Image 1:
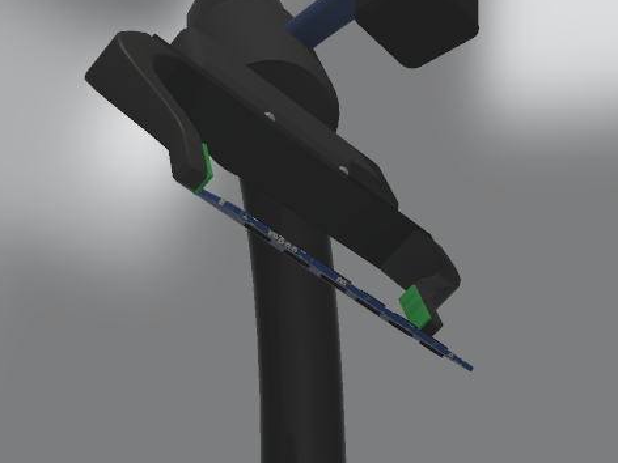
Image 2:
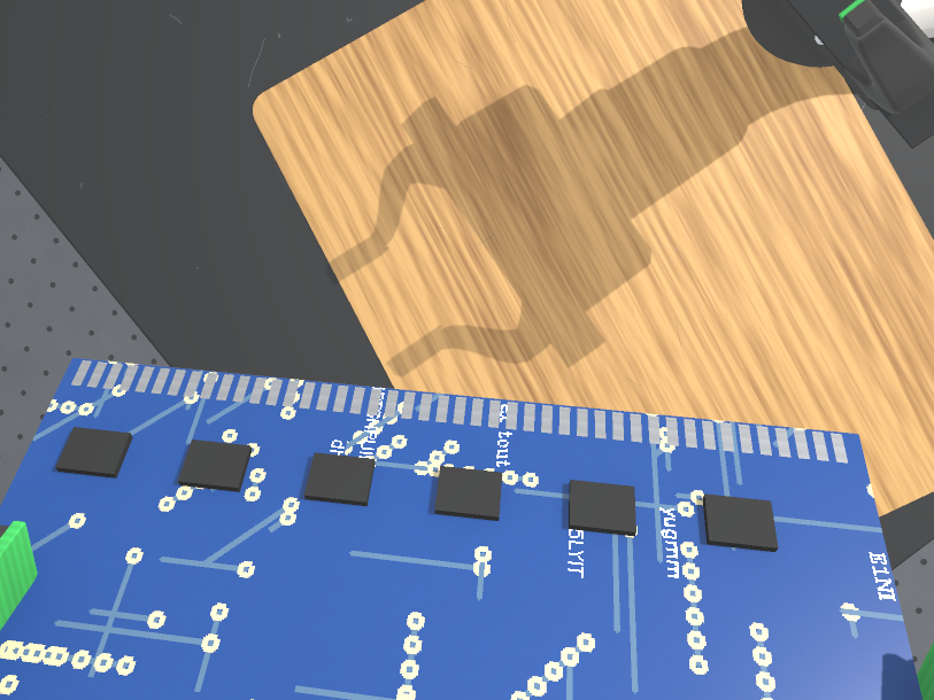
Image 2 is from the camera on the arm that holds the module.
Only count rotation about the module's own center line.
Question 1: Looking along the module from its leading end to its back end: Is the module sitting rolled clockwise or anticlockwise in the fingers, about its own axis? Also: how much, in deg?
clockwise, 1 deg

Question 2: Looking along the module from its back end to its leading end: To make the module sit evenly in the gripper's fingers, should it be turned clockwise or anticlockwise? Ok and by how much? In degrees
clockwise, 1 deg
